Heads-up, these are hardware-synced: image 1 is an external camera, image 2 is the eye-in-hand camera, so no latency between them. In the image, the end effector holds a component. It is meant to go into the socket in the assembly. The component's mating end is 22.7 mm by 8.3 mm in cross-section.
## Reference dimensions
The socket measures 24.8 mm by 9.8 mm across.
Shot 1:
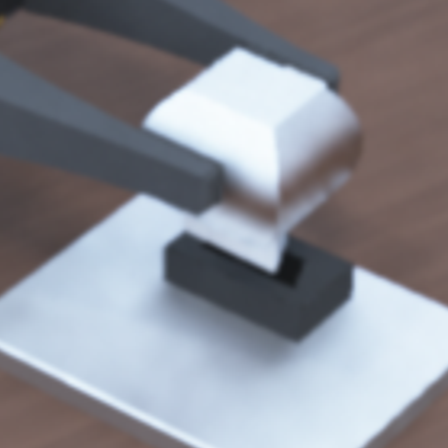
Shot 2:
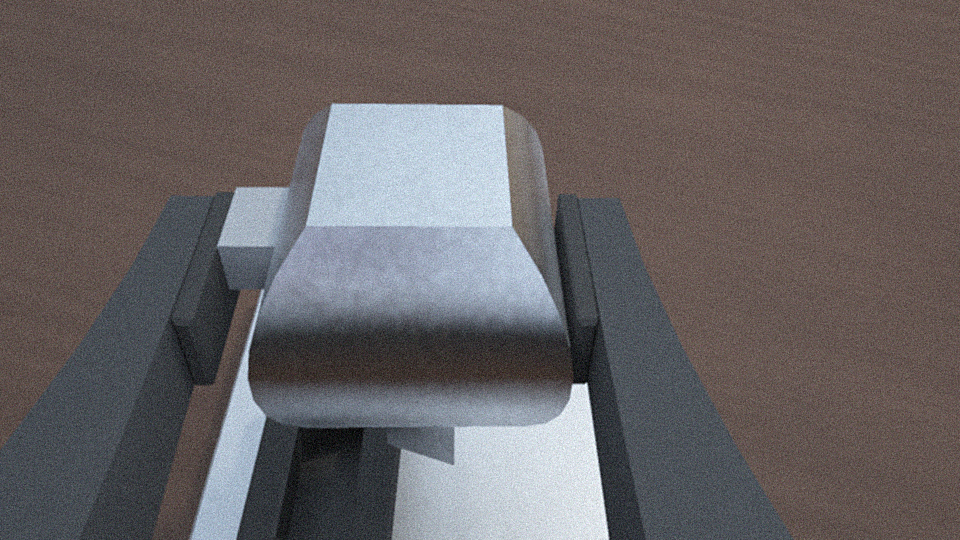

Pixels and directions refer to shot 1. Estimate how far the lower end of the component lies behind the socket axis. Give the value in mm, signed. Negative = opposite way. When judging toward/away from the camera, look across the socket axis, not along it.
-14.4
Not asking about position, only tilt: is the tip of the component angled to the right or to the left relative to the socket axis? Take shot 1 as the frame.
Left
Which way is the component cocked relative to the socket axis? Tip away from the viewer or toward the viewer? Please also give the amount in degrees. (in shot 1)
Away, 0.9°
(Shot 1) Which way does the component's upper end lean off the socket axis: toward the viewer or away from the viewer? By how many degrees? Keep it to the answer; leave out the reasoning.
Toward, 0.9°
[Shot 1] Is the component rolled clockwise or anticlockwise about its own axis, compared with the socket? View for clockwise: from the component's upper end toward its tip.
Anticlockwise
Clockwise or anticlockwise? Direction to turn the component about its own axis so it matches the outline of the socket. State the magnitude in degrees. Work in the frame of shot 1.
Clockwise, 2.5°
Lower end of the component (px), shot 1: [239, 241]
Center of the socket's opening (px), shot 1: [258, 253]
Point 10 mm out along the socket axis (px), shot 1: [259, 215]
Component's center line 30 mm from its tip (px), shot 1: [251, 121]
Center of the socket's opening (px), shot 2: [321, 477]
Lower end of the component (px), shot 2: [423, 395]
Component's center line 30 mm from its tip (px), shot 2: [416, 221]
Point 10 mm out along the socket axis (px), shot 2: [314, 440]
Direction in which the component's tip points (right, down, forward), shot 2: [-0.03, 0.73, 0.69]
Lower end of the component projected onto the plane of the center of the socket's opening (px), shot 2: [424, 449]
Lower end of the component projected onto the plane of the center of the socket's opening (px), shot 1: [238, 295]
